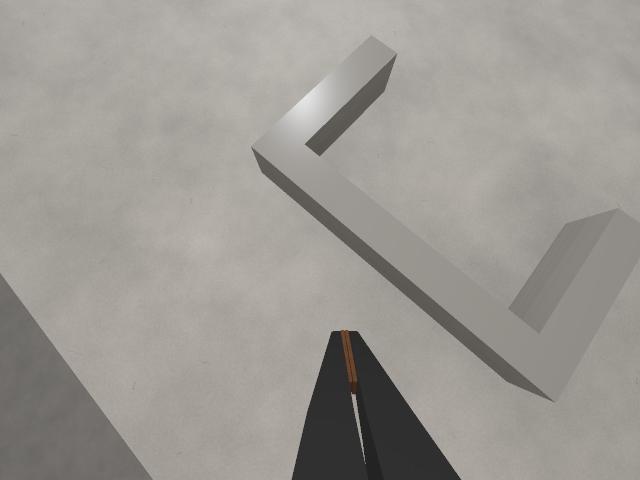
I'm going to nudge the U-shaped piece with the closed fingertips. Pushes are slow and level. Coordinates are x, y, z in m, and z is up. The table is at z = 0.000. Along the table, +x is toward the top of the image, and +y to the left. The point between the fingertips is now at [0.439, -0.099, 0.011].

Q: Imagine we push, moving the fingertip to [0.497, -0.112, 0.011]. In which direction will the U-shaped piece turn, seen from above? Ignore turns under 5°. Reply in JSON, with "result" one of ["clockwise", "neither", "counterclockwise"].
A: {"result": "clockwise"}
